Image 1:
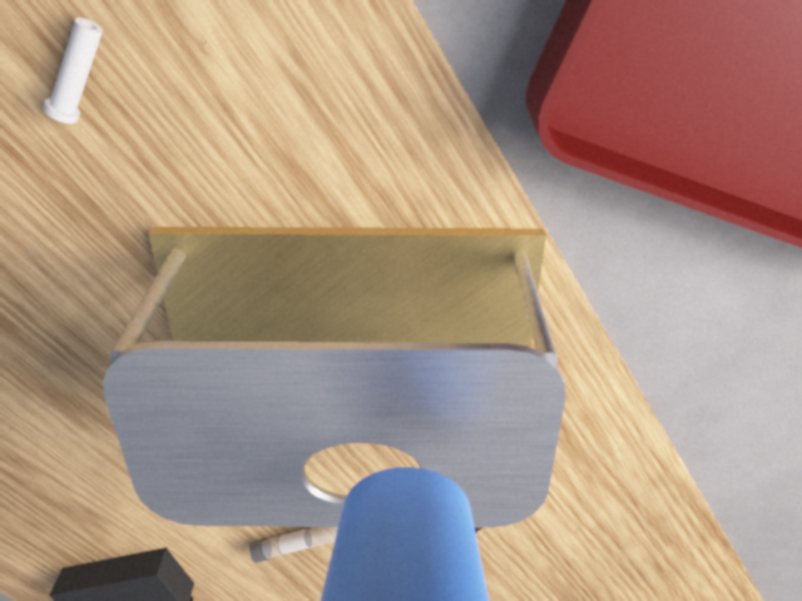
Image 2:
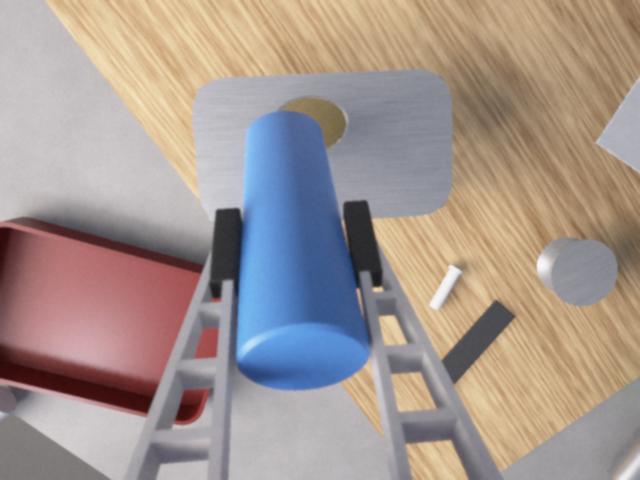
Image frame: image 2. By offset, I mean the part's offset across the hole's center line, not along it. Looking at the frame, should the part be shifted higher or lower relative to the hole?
Higher

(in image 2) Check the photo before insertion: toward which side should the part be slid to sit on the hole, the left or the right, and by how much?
The right, 12.5 mm

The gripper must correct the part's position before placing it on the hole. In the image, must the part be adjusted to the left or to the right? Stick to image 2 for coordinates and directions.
To the right

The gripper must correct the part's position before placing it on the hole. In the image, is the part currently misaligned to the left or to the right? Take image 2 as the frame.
To the left

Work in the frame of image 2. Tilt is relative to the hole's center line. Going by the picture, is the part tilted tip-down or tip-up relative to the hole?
tip-up

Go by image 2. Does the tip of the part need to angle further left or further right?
Further right

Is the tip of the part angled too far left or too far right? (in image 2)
Too far left

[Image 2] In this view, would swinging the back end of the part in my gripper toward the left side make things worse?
No
